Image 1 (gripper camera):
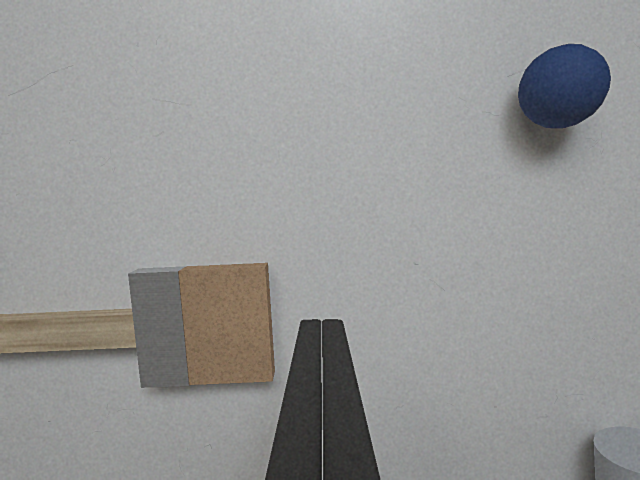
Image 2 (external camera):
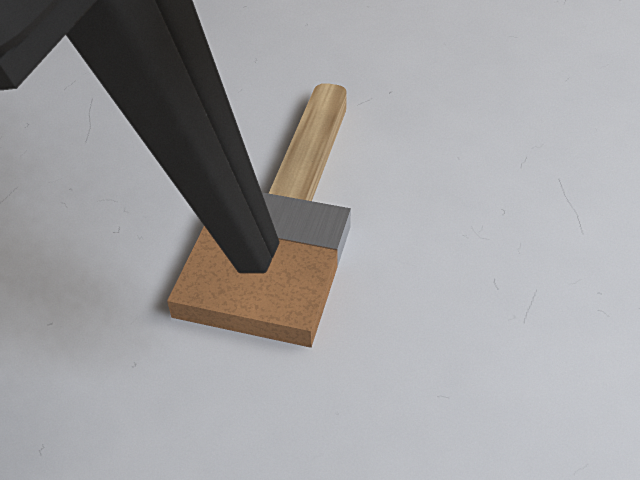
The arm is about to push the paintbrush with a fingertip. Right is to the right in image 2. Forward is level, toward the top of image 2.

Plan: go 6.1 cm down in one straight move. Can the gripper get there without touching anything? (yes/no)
yes
